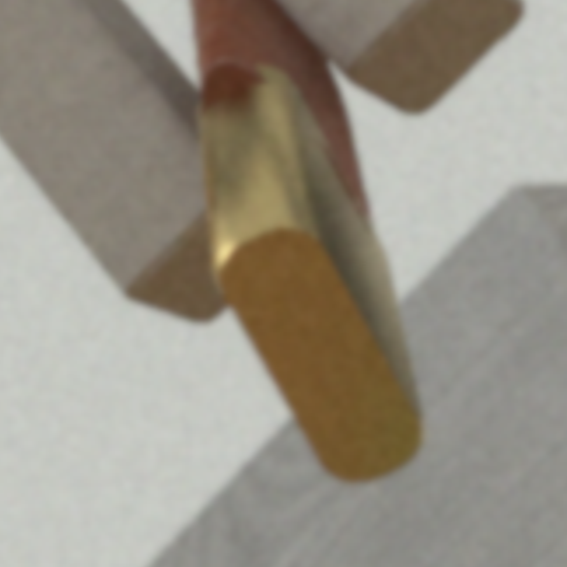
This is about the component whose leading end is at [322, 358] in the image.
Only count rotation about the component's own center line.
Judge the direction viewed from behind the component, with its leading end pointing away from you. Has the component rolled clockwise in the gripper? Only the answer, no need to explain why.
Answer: No
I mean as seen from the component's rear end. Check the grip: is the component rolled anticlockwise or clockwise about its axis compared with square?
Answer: Anticlockwise
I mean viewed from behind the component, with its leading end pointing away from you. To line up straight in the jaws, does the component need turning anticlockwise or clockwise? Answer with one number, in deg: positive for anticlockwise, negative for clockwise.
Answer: -18.1
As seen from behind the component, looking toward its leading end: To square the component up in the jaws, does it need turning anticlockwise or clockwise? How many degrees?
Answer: Clockwise, 18.1 degrees
